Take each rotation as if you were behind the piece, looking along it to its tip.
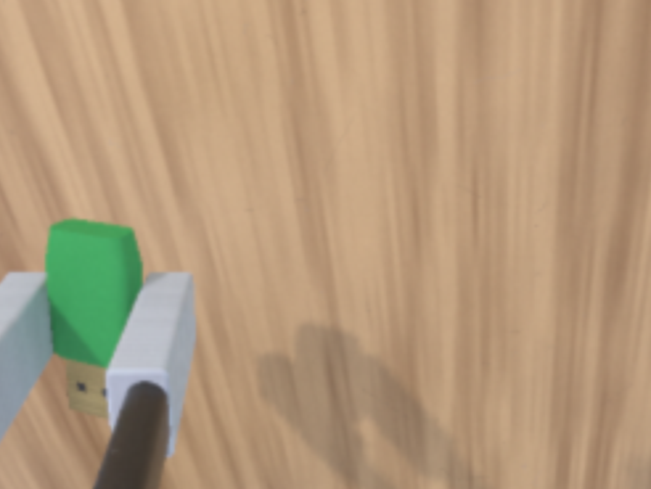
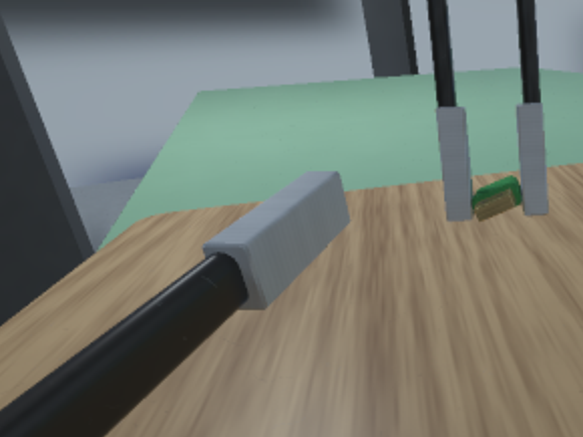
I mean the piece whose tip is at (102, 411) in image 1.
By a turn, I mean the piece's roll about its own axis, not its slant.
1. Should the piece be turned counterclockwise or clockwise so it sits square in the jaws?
Counterclockwise
